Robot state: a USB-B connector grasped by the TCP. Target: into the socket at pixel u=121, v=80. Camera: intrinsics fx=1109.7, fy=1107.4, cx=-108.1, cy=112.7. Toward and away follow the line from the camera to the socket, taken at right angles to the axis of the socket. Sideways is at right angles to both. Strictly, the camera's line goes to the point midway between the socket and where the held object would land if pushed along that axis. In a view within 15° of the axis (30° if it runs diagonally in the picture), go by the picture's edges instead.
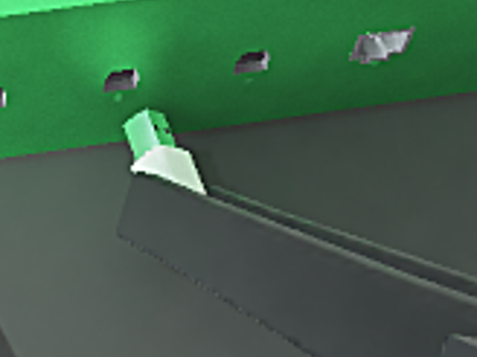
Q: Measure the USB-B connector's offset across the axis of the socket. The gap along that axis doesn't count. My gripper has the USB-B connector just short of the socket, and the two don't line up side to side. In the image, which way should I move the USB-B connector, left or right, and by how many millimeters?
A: Left, 2 mm
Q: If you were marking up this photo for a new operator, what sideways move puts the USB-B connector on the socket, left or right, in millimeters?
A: Left, 2 mm
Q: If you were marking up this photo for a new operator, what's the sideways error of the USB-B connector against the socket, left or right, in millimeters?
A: Right, 2 mm
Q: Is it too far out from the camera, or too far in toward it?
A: Too far out from the camera, 12 mm.
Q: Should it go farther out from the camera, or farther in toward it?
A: Farther in toward the camera, 12 mm.
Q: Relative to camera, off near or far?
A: Far
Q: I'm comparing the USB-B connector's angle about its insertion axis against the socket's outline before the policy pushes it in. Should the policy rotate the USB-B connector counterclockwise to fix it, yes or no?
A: Yes.
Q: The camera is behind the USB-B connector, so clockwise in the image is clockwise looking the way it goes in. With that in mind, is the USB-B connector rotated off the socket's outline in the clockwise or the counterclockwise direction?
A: It's rotated off in the clockwise direction.
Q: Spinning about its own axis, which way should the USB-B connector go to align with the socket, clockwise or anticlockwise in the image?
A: It should go anticlockwise.
